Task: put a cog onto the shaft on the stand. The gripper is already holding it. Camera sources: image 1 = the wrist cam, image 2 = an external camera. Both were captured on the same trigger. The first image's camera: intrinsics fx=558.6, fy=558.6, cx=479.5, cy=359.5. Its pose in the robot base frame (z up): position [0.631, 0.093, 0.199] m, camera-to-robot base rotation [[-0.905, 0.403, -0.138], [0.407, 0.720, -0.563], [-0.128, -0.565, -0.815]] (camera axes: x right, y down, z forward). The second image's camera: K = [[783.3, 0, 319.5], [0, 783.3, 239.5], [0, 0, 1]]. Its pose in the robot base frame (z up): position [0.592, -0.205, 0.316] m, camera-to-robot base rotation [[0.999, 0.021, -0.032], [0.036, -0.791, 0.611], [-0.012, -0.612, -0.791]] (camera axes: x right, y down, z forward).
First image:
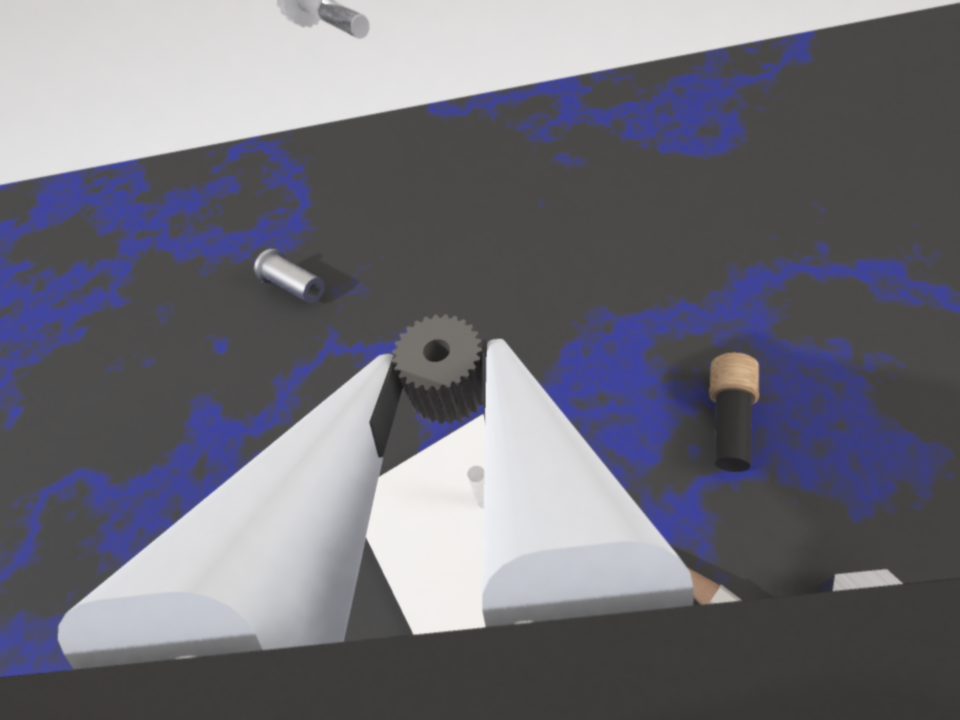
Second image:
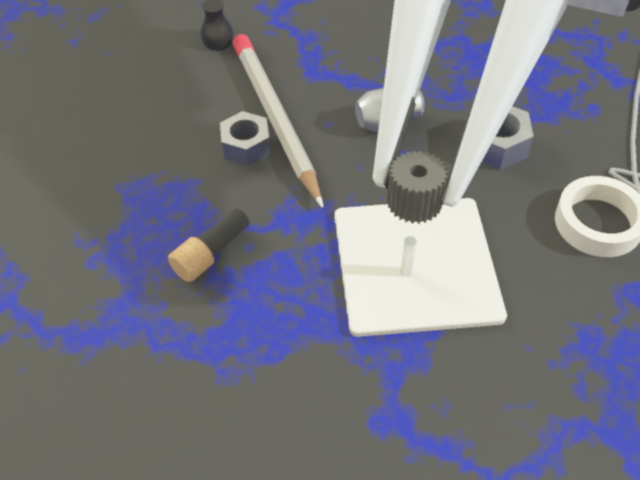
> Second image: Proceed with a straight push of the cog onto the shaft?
No. Shift the cog 9.9 mm away from the camera. Then guide it straight on.
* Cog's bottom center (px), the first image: (449, 387)
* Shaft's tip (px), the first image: (476, 473)
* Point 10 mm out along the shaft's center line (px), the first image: (471, 460)
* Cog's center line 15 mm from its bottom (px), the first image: (439, 358)
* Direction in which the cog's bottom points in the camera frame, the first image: [0.12, 0.54, 0.83]
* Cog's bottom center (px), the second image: (414, 203)
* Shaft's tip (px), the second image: (410, 240)
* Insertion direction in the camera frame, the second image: [0.01, 0.61, 0.79]
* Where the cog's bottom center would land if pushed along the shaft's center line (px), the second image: (407, 257)
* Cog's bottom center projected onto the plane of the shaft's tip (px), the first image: (468, 447)
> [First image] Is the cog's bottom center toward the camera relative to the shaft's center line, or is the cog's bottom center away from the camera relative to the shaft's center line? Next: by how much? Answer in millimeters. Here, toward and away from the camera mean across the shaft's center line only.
Away, 9.9 mm
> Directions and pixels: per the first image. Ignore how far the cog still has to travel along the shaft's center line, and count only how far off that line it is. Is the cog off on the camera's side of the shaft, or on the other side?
the other side
